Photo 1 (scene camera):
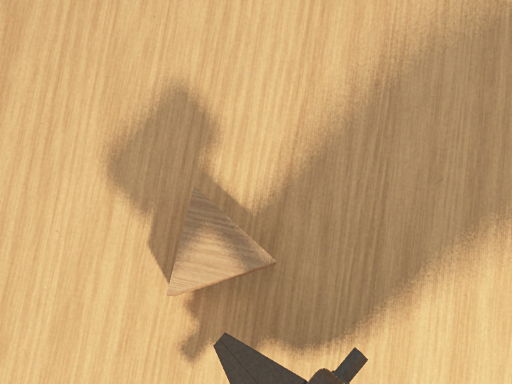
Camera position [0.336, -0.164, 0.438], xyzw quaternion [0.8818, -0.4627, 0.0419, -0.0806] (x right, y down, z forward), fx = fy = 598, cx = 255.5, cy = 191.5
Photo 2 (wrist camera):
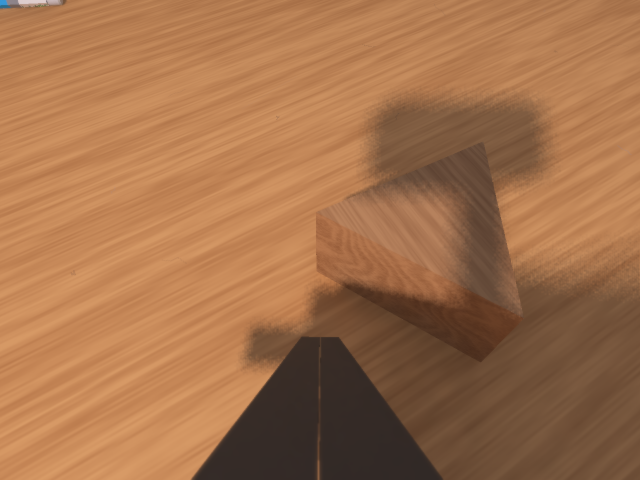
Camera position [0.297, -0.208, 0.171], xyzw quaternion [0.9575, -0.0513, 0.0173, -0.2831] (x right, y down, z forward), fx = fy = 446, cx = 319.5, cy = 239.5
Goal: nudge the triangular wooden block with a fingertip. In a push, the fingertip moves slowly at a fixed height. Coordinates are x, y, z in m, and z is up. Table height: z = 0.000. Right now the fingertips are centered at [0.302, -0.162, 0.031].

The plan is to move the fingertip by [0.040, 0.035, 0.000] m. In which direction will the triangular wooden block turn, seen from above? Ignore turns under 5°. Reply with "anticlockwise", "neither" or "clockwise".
neither

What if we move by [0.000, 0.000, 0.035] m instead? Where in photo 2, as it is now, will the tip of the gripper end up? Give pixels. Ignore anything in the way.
[320, 311]

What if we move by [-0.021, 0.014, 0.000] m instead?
[251, 322]

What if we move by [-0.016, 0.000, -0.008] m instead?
[272, 369]
